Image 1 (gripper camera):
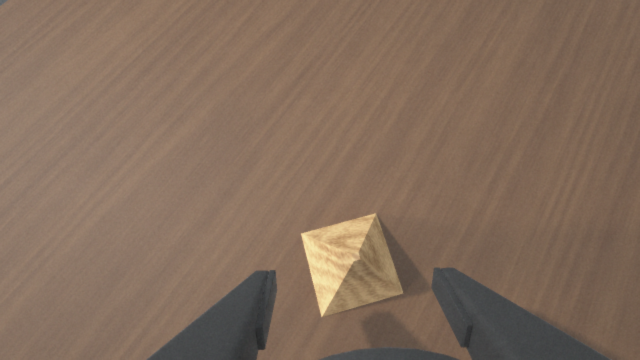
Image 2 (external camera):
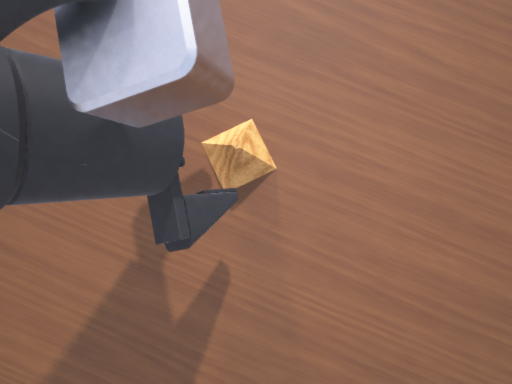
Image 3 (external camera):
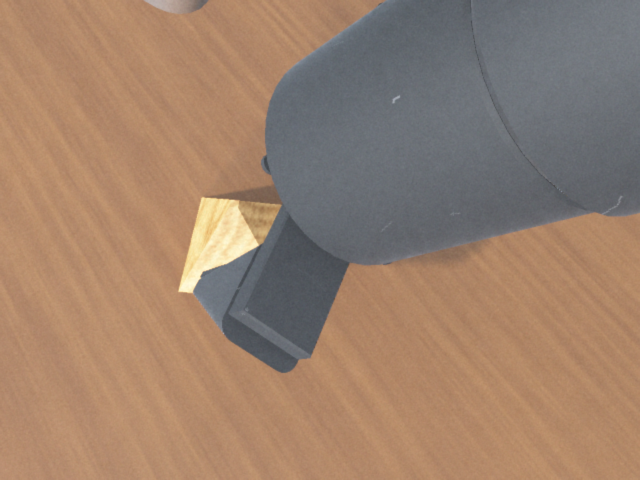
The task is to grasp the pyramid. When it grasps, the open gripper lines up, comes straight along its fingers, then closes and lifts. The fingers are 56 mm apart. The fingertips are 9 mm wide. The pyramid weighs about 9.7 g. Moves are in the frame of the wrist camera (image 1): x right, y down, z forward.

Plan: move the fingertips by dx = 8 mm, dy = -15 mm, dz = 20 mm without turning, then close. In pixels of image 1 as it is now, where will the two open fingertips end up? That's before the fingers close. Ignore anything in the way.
[301, 228] and [431, 226]

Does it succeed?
No

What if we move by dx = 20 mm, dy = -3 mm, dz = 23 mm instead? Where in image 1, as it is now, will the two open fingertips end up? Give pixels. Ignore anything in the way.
[329, 255] and [458, 253]

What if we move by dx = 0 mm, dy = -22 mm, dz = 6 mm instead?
[279, 215] and [425, 213]

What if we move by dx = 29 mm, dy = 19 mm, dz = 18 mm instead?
[350, 310] and [483, 308]

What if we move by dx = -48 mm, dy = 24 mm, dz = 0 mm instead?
[143, 345] and [298, 343]

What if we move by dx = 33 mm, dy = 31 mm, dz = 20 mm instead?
[360, 336] and [491, 334]
